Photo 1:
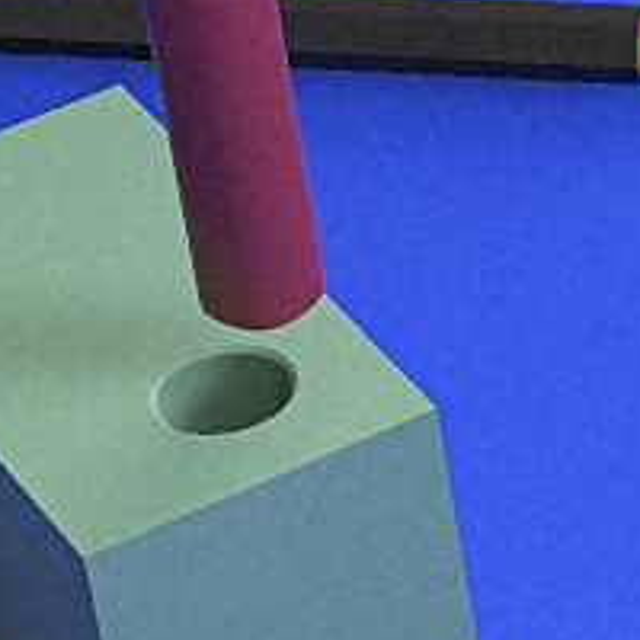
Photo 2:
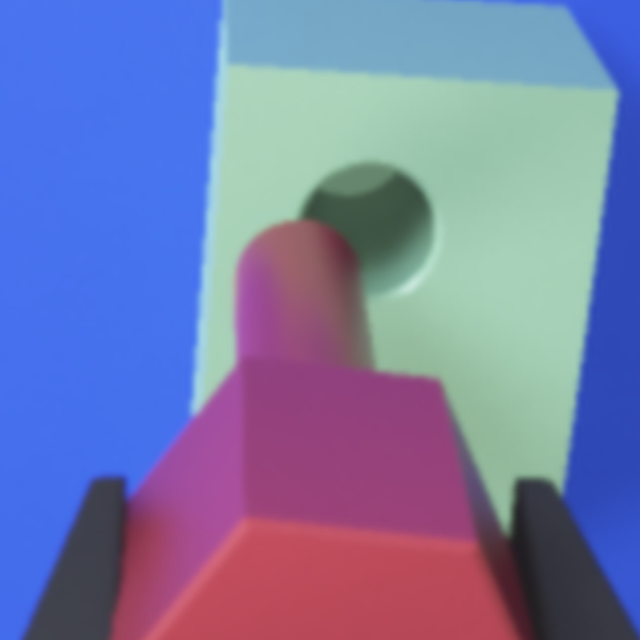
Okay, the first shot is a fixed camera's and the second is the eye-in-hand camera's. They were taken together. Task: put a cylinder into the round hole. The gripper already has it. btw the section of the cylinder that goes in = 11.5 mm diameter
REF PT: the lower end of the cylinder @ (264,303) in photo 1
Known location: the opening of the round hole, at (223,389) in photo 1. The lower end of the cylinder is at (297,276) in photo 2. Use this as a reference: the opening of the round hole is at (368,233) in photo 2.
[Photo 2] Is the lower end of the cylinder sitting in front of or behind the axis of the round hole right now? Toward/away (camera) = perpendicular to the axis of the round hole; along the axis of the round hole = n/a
Behind
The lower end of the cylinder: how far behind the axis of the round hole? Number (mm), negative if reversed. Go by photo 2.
1.3
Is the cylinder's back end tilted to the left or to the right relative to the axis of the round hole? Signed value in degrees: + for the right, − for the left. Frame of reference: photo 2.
0
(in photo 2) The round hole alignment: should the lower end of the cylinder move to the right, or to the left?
Right
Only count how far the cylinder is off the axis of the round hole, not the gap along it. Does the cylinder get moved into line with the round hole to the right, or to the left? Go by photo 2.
right
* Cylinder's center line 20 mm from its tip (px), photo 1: (231,122)
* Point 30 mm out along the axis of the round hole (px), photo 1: (170,118)
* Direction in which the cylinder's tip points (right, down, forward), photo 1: [0.04, 0.80, 0.59]
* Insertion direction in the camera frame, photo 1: [0.05, 0.80, 0.60]
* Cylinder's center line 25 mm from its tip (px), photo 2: (305,373)
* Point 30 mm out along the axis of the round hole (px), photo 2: (390,345)
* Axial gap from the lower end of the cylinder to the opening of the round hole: 5.1 mm
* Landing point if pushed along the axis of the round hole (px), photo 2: (295,258)
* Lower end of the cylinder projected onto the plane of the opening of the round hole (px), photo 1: (273,347)
